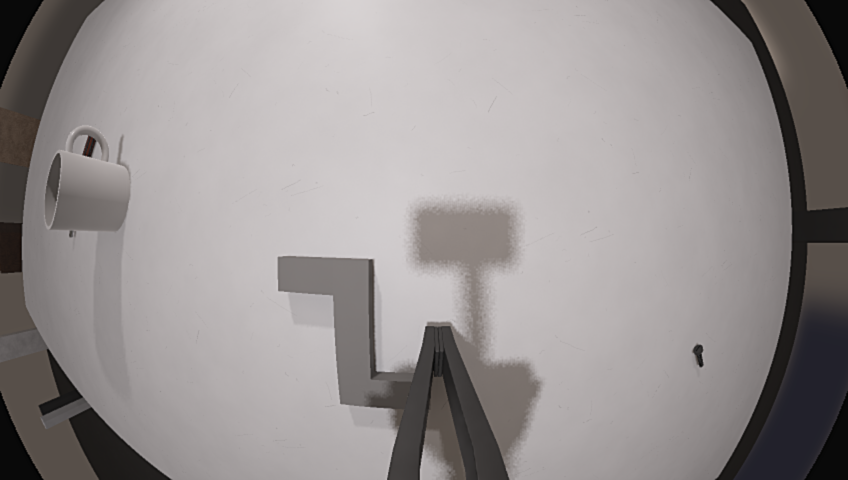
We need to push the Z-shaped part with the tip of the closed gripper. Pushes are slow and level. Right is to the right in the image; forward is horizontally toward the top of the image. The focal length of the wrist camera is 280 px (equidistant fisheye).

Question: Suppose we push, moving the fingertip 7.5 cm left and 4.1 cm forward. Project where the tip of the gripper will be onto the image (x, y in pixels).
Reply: [316, 272]

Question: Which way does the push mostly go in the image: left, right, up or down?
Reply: left

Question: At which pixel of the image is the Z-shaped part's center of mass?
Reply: [354, 336]

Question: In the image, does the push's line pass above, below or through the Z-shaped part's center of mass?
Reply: Above it

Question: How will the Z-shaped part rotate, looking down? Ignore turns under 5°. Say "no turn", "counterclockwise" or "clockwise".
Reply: counterclockwise
